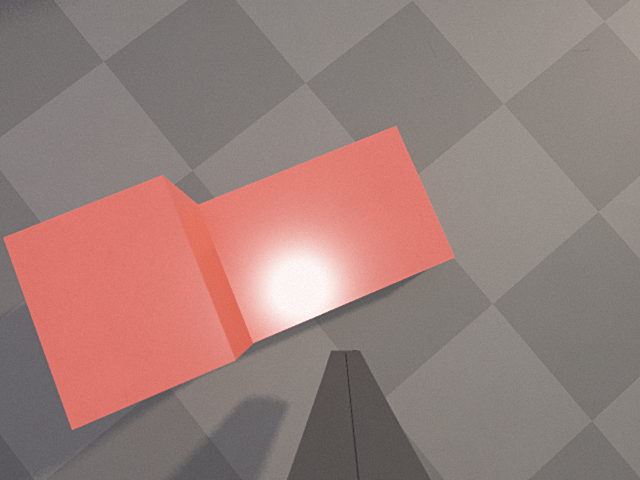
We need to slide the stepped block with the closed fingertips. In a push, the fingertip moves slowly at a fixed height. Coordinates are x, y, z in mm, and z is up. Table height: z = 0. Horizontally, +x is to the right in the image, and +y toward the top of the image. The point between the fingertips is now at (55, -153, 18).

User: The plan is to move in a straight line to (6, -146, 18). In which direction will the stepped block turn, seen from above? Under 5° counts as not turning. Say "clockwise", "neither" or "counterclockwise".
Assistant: clockwise

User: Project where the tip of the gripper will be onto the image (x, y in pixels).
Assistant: (144, 328)

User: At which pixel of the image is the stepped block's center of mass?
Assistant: (220, 273)

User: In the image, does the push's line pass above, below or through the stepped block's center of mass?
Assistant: Below it

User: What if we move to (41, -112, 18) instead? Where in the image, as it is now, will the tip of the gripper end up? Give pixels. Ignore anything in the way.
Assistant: (290, 194)
